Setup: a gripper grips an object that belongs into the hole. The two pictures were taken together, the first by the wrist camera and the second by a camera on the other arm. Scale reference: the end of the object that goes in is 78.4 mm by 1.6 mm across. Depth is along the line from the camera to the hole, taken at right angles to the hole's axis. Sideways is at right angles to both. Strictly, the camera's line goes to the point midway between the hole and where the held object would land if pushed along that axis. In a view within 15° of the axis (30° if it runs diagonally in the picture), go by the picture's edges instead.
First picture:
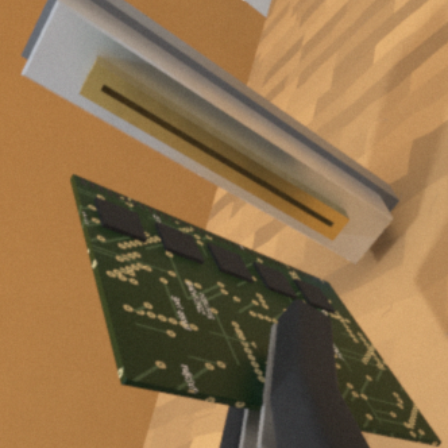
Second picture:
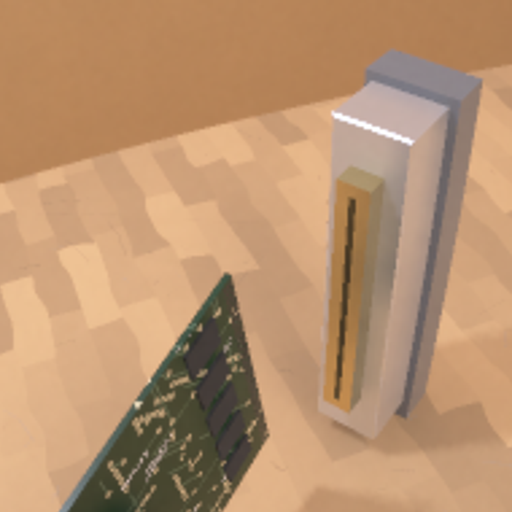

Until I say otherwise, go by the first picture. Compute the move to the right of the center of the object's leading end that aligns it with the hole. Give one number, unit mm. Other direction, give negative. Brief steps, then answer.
Leading end at (220, 239), hole at (231, 164)
Gap along the axis ≈ 31.6 mm
Pushed straight in, it lands at (213, 187)
Its miss has a component of 21.2 px to the left
Scale that way ≈ 3.34 px/mm
Offset = 21.2 / 3.34 = 6.3 mm
Answer: 6.3
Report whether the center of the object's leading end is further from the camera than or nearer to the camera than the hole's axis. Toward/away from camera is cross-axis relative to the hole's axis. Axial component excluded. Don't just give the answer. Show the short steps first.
The first picture: leading end at (220, 239), hole at (231, 164)
The second picture: leading end at (250, 365), hole at (344, 310)
Let g be the gap along the axis, d the offset away from the first picture's camera, and s the offset to the right in the first picture
s ≈ -6.4 mm
In the first picture it looks 18.6 mm out along the axis: 0.4 g + 0.92 d + 0.04 s = 18.6
In the second picture it looks 26.8 mm out along the axis: 0.78 g + 0.56 d + 0.27 s = 26.8
Solving: g = 31.8 mm, d = 6.7 mm
Answer: further
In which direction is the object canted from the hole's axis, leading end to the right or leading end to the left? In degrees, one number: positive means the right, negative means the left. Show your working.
Leading end at (220, 239)
30 mm back along its center line: (255, 303)
If it were straight, that would be at (229, 303)
The difference has a component of 25.7 px to the right
At about 4.36 px/mm, that's 25.7 / 4.36 = 5.9 mm
Its back end leans asin(5.9 / 30) = 11° that way, so its leading end points to the left
Answer: -11
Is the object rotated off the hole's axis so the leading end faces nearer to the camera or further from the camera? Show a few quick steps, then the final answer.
If it were straight, the object would be seen about 30° from end-on
It's seen about 34° from end-on
Its back end leans 34 - 30 = 4° further from the camera, so its leading end points nearer to the camera
Answer: nearer
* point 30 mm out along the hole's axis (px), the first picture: (240, 210)
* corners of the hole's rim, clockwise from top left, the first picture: (108, 87), (331, 221), (327, 225), (105, 93)
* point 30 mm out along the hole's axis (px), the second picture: (283, 378)
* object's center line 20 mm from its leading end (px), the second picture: (211, 426)
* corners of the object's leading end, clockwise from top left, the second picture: (226, 276), (232, 278), (268, 432), (264, 430)
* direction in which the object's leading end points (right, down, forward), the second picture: [0.49, -0.76, 0.42]
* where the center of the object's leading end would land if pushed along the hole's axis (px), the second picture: (316, 296)
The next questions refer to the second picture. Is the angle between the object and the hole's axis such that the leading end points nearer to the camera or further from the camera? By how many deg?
7 deg nearer
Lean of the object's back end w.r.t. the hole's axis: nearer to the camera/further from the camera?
further
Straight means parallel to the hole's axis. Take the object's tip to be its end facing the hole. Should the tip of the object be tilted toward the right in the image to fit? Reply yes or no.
yes
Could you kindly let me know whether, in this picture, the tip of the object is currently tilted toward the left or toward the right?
The tip is tilted toward the left.
